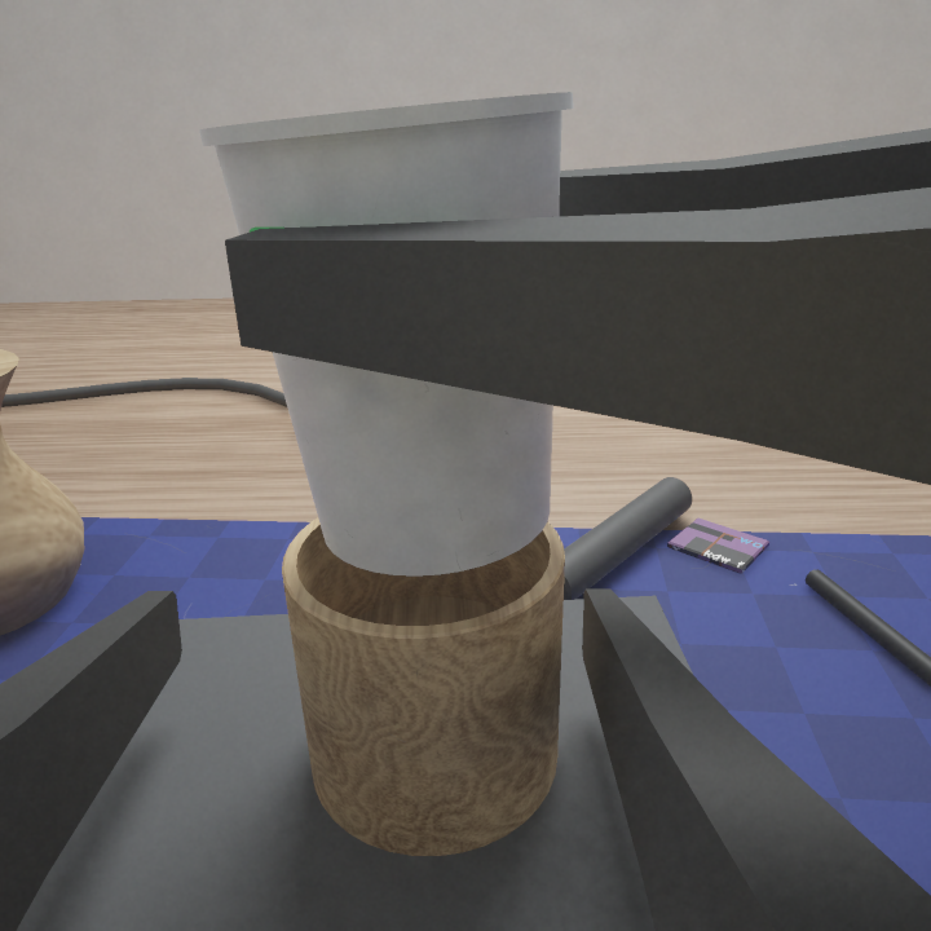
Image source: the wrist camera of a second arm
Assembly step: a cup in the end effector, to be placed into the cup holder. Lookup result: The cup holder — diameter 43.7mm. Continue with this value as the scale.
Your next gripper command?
Swing the cup's top 4° right, pivoting on its tip. Move the cup 2.5 mm left and 1.8 mm toward the camera. Then guide it straight in.
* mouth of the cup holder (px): [424, 548]
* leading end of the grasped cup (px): [436, 514]
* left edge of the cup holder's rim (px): [297, 555]
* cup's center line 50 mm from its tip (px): [399, 212]
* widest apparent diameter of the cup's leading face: 227 px
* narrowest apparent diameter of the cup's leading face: 106 px
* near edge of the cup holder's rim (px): [426, 625]
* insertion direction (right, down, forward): [0.03, 0.90, 0.43]
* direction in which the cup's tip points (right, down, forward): [0.09, 0.91, 0.41]
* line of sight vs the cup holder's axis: 59°
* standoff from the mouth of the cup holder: 5.7 mm
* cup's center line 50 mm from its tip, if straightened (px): [422, 211]
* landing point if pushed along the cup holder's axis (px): [437, 542]
